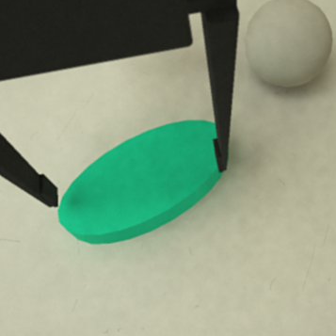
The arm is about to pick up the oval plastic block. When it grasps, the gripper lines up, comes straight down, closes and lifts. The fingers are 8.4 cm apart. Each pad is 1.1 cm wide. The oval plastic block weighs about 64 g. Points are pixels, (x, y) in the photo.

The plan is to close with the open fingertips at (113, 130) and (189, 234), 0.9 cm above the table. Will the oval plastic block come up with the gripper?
Yes.
